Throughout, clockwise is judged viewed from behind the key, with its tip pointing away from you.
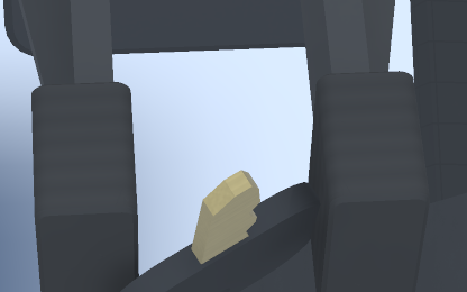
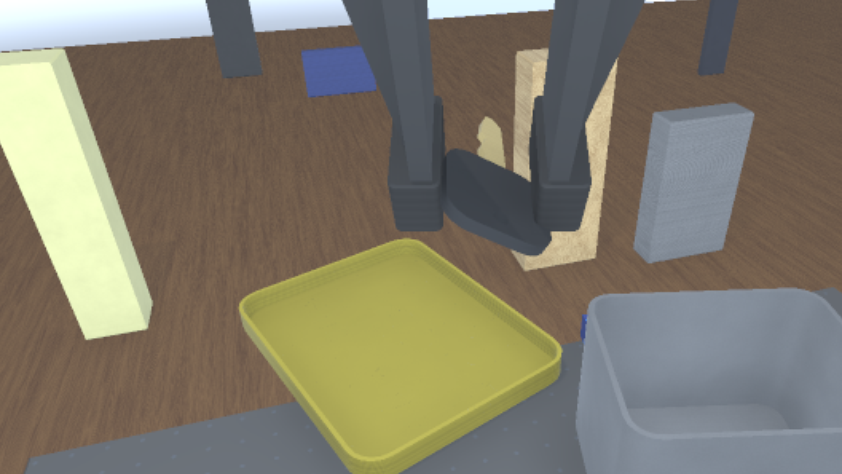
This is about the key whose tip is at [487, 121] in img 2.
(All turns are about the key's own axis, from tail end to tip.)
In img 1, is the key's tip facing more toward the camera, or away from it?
toward
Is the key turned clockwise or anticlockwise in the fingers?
clockwise
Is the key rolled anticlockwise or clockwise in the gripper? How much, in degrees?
clockwise, 29°
